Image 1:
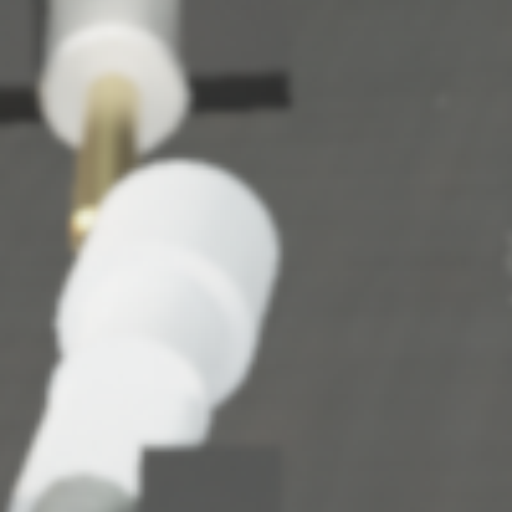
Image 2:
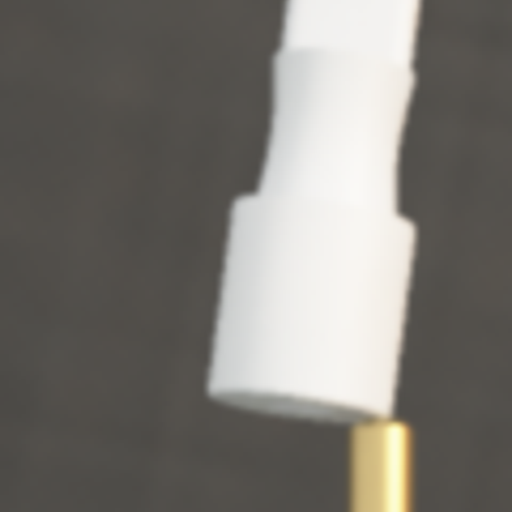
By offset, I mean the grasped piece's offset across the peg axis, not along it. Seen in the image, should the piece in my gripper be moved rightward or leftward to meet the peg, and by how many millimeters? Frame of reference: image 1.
Leftward, 6 mm
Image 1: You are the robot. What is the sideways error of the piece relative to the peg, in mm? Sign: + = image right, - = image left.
+6 mm
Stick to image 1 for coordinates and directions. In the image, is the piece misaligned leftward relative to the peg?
No
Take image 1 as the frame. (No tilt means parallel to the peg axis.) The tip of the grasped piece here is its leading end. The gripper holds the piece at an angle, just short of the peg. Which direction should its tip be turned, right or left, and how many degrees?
Left, 8 degrees
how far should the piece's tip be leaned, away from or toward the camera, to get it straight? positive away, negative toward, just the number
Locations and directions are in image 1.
-4°
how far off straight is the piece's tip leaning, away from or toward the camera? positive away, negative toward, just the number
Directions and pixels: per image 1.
+4°
